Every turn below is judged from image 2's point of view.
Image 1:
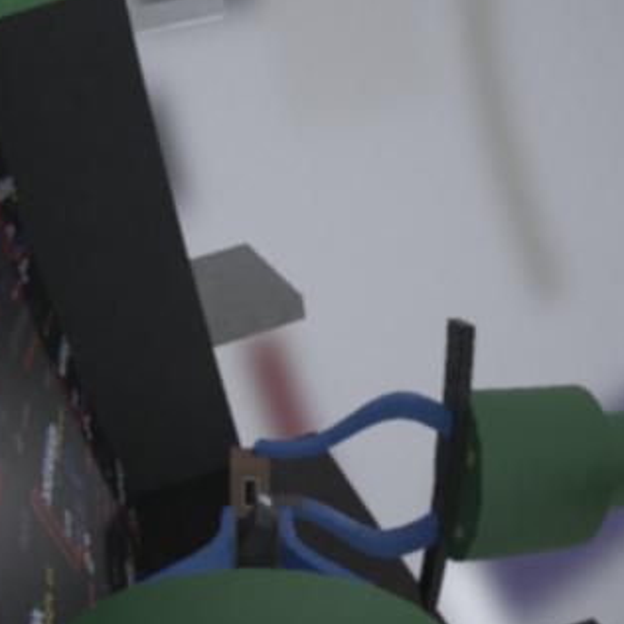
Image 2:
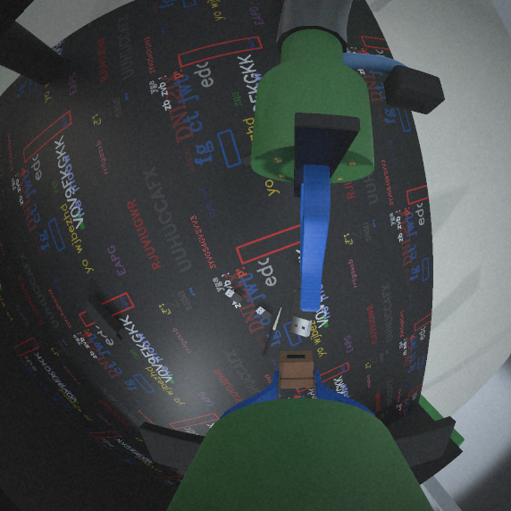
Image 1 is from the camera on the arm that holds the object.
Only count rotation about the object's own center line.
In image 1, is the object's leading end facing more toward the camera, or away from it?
Away
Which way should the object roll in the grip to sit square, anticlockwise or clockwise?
Anticlockwise
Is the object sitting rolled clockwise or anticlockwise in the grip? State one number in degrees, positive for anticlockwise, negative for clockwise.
-30
